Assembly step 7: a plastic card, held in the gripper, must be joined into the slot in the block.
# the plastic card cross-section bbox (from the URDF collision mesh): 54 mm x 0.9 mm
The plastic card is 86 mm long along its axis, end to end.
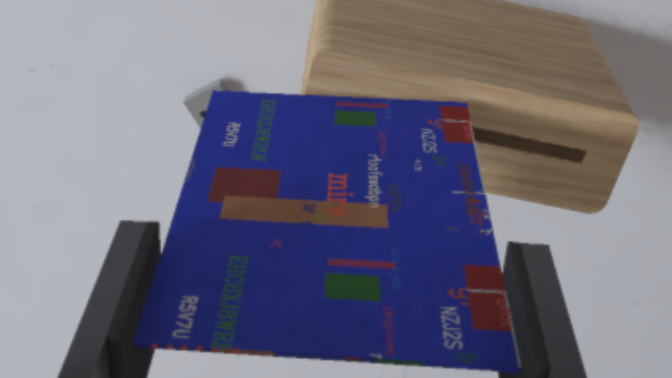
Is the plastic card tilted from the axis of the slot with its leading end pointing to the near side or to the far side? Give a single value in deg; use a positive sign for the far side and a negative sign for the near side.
0
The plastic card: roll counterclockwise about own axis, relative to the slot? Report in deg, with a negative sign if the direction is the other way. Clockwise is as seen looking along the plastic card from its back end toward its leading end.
10
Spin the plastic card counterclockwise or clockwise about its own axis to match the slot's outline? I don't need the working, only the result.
clockwise
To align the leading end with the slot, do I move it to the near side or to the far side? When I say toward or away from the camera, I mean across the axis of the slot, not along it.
far side
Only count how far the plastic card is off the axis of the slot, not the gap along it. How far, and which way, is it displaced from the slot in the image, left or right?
24.7 mm left
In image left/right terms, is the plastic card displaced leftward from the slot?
Yes
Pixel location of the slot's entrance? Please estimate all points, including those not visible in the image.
(457, 131)
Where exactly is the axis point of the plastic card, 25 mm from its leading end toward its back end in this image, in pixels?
(335, 152)
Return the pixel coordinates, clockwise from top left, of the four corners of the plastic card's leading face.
(219, 90), (460, 101), (459, 105), (219, 94)
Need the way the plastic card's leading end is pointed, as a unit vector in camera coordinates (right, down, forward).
[0.09, -0.50, 0.86]
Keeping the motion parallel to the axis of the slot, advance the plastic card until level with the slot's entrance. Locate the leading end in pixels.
(338, 94)
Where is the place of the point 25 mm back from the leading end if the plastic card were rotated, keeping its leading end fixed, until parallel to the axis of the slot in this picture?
(335, 152)
